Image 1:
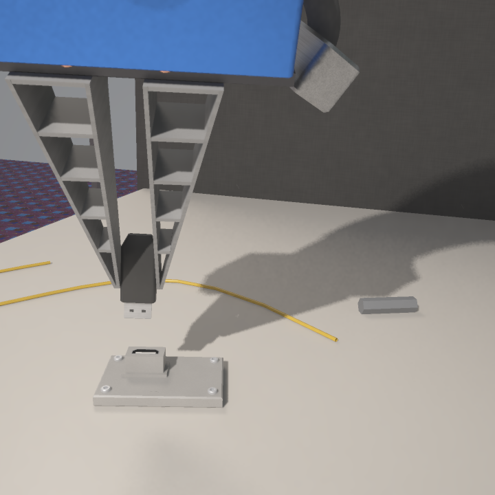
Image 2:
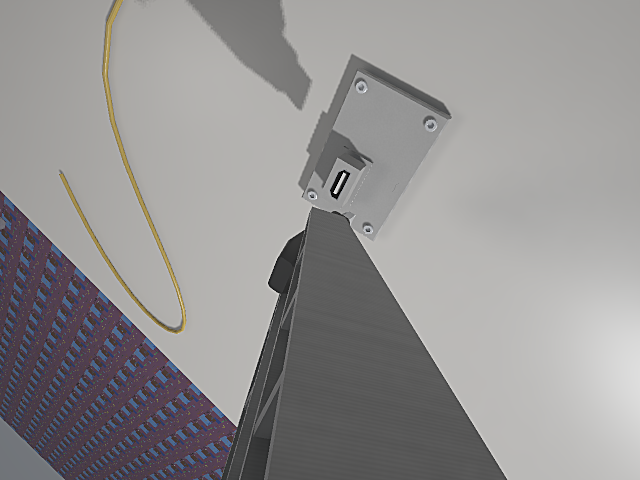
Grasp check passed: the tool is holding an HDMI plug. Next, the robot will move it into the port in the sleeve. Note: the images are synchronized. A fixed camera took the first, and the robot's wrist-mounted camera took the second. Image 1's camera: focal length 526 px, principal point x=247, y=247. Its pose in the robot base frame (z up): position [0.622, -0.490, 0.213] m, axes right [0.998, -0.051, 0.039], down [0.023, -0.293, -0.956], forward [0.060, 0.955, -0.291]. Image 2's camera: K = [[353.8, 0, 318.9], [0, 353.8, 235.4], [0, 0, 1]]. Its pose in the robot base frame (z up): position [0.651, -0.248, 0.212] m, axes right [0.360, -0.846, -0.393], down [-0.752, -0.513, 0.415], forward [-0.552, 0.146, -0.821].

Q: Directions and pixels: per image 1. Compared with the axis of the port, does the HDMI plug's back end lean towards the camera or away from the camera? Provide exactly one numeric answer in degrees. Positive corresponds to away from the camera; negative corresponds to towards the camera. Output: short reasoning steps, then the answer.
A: If it were straight, the HDMI plug would be seen about 66° from end-on
It's seen about 71° from end-on
Its back end leans 71 - 66 = 5° away from the camera, so its tip points towards the camera
So: +5

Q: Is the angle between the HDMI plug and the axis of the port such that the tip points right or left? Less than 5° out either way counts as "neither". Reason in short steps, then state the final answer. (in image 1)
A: Tip at x=137, y=317
30 mm back along its center line: x=139, y=261
If it were straight, that would be at x=136, y=263
The difference has a component of 2.7 px right
At about 2.0 px/mm, that's 2.7 / 2.0 = 1.4 mm
Its back end leans asin(1.4 / 30) = 3° that way, so its tip points left
So: neither

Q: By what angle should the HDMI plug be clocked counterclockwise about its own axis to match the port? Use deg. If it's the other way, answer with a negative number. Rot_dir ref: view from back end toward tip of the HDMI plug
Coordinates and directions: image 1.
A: -3

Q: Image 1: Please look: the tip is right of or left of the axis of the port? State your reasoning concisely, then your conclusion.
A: Tip at x=137, y=317, port at x=145, y=351
Gap along the axis ≈ 27.5 mm
Pushed straight in, it lands at x=139, y=363
Its miss has a component of 6.9 px left
Scale that way ≈ 1.85 px/mm
Offset = 6.9 / 1.85 = 3.7 mm
So: left

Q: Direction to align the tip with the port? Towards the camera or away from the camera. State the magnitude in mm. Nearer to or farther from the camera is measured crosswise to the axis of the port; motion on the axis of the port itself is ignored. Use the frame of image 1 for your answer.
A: away, 13.6 mm
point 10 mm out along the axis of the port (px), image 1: x=145, y=335
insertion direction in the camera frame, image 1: [-0.04, 0.96, 0.29]
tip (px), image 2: x=343, y=226
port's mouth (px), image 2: x=338, y=184
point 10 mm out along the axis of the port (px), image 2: x=330, y=190
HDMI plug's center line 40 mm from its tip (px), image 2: x=287, y=269
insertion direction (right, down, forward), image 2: [0.39, -0.41, 0.82]
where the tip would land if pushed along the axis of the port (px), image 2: x=363, y=202

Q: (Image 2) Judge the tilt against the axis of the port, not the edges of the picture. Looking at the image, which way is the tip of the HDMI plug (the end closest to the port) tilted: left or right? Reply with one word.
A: right

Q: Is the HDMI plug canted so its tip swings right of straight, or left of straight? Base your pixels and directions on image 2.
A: Right

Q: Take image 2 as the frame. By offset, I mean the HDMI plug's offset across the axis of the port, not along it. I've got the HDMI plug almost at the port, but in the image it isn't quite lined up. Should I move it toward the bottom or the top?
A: top

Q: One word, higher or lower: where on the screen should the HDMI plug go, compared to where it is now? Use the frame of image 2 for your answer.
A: higher
